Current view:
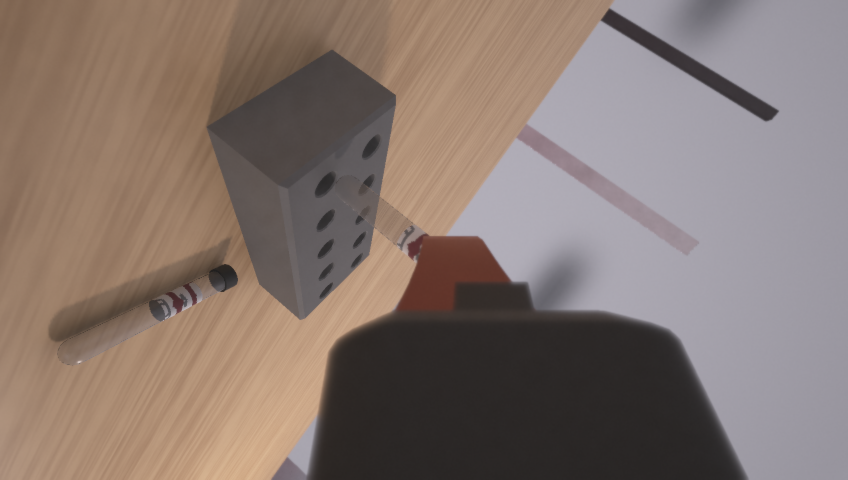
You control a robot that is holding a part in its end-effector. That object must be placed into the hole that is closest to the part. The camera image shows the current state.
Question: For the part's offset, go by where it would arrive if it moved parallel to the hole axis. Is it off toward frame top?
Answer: Yes

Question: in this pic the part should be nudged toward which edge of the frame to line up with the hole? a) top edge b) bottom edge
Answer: b

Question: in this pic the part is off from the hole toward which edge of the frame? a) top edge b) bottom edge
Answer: a

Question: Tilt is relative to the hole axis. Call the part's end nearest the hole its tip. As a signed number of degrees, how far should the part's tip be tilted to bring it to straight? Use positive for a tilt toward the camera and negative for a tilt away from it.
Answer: +14°

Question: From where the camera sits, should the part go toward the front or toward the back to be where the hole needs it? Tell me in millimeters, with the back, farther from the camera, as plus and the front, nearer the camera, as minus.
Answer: +2 mm

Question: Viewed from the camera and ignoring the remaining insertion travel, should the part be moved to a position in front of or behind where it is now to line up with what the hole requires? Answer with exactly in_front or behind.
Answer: behind

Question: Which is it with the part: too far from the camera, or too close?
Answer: Too close to the camera, 2 mm.
